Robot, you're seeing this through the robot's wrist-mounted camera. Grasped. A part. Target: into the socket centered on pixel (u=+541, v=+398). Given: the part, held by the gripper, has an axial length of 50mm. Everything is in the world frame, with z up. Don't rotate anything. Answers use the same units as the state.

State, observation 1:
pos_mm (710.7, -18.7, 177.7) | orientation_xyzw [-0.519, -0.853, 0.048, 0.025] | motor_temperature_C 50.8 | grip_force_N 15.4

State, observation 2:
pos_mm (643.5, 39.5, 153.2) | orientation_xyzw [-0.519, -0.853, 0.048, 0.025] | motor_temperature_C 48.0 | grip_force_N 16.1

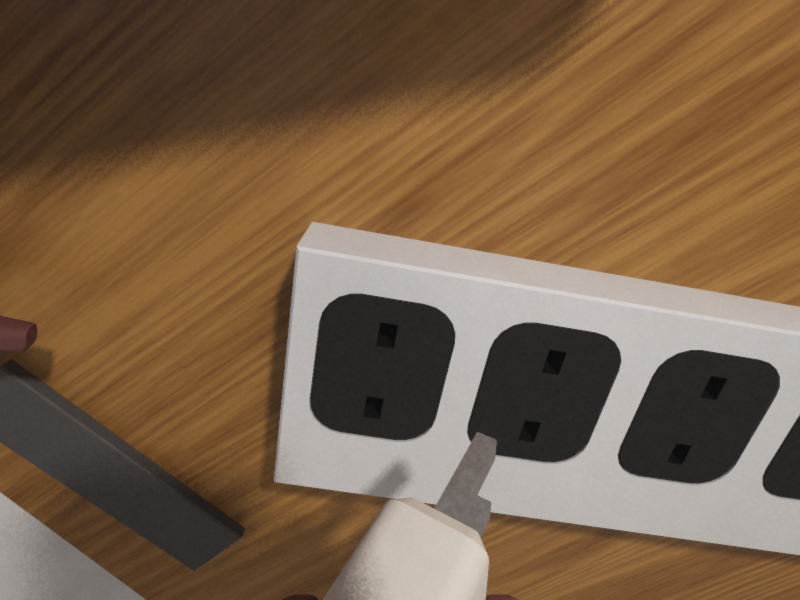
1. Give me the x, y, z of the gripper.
(643.5, 39.5, 153.2)
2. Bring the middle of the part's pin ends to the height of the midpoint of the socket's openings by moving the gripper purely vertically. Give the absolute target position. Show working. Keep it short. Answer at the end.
Now at (643.5, 39.5, 153.2)
Move by (0.0, 0.0, -28.8)
x: 643.5 + 0.0 = 643.5
y: 39.5 + 0.0 = 39.5
z: 153.2 - 28.8 = 124.4
Answer: (643.5, 39.5, 124.4)
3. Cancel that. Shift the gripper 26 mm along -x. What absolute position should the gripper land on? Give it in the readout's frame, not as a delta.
(617.5, 39.5, 153.2)
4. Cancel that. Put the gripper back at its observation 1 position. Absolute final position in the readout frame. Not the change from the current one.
(710.7, -18.7, 177.7)
